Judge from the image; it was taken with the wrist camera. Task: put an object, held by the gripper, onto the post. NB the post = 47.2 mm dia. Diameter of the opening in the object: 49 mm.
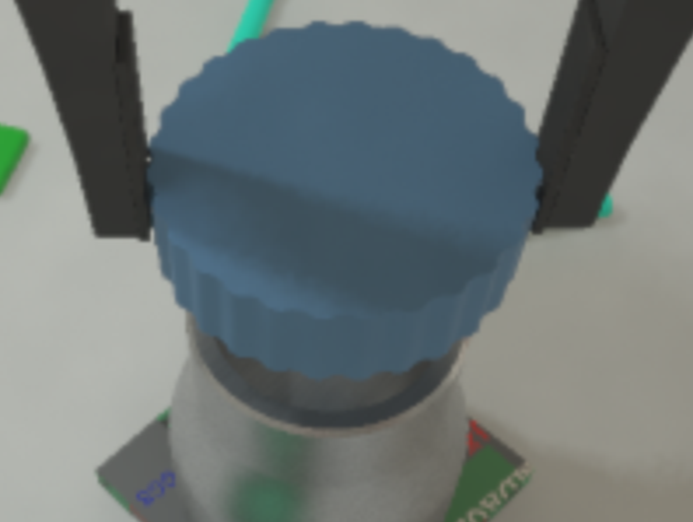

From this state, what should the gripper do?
It's lined up and straight, so slide it straight on.
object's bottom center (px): [334, 225]
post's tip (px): [327, 310]
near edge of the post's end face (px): [315, 428]
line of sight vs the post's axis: 35°
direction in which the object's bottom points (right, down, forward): [0.07, 0.50, 0.86]
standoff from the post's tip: 0.0222 m
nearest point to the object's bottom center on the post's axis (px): [335, 225]
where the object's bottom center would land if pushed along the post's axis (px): [326, 310]
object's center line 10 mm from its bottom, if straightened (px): [338, 180]
